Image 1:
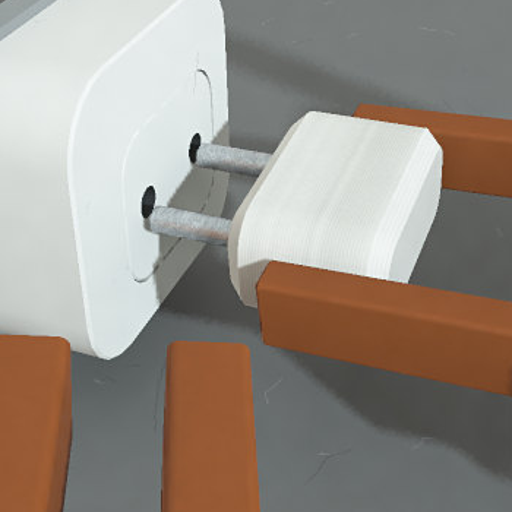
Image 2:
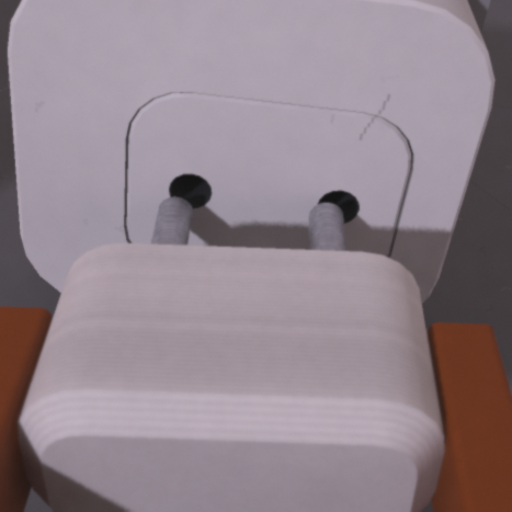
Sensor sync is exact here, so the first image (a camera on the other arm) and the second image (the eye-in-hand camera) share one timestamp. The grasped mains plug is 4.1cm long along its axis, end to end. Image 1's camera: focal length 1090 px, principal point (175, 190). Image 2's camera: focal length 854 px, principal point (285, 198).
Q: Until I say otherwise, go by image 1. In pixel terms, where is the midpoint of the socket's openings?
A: (172, 174)

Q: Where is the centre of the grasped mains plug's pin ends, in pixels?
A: (177, 185)

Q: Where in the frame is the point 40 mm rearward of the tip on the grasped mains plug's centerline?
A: (410, 229)

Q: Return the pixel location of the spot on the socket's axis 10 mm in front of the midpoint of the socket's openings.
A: (226, 184)

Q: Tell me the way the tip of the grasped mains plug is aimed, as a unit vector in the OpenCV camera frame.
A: [-0.91, -0.17, 0.39]

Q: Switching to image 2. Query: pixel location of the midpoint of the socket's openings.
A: (264, 199)

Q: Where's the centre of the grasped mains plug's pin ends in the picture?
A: (251, 211)

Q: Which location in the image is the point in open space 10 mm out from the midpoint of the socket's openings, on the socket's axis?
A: (261, 249)

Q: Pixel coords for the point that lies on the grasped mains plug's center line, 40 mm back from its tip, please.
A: (230, 480)

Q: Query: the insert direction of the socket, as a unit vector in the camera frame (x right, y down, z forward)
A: [0.01, -0.59, 0.81]

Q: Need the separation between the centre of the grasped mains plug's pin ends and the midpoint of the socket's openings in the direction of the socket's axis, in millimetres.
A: 1.5 mm

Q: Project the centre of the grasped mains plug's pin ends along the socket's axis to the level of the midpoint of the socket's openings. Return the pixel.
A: (251, 204)

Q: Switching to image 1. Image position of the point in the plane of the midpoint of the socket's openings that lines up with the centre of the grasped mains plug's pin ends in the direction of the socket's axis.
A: (169, 183)

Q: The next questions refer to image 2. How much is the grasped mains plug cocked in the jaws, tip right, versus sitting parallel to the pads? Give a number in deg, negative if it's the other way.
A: 0

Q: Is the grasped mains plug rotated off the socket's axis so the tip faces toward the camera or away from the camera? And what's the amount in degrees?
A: 0 degrees

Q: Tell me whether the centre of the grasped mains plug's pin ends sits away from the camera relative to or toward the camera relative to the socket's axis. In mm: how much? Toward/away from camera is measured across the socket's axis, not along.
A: away, 0.9 mm

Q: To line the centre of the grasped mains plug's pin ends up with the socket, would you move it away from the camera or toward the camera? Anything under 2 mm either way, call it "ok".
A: ok

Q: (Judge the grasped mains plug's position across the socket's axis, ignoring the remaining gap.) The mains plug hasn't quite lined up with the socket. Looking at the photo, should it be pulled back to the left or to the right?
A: It should be pulled back to the right.

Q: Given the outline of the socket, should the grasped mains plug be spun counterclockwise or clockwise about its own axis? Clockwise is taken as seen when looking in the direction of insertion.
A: clockwise

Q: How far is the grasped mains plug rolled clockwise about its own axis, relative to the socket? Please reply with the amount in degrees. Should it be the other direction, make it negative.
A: -5

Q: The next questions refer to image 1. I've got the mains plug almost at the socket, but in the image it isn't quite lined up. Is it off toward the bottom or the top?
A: bottom
